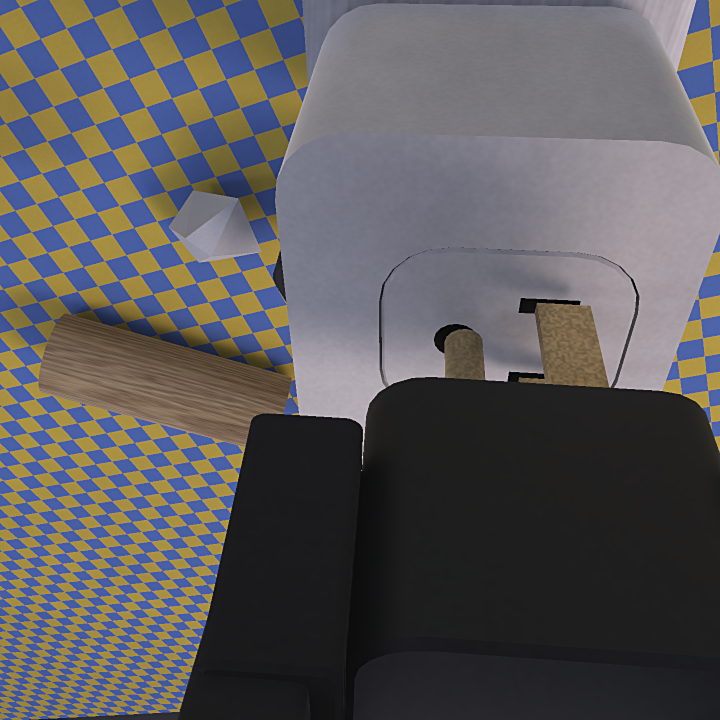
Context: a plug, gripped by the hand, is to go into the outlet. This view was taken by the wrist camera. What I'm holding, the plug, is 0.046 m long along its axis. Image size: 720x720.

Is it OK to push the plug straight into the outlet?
Not yet. Roll the plug 2° counterclockwise, as seen from its tail end. Move the plug 1.1 mm left and 1.8 mm farther from the camera. Then guide it straight in.
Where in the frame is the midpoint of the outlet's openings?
(501, 342)
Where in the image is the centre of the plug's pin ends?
(510, 343)
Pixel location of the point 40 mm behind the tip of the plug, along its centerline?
(544, 653)
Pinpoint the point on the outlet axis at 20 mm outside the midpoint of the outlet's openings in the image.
(507, 465)
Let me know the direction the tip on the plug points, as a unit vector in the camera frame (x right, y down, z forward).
[0.07, -0.70, 0.71]
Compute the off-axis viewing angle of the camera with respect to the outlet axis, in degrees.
43°
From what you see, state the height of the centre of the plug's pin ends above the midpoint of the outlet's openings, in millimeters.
2.2 mm
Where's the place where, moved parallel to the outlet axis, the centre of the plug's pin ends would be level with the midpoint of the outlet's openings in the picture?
(509, 331)
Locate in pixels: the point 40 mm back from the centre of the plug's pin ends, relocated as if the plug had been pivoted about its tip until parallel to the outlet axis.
(528, 651)
